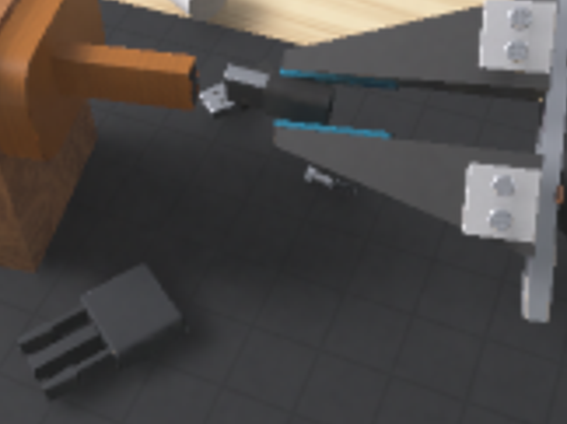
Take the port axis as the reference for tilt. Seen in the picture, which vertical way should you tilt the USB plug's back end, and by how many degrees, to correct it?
Up, 7°
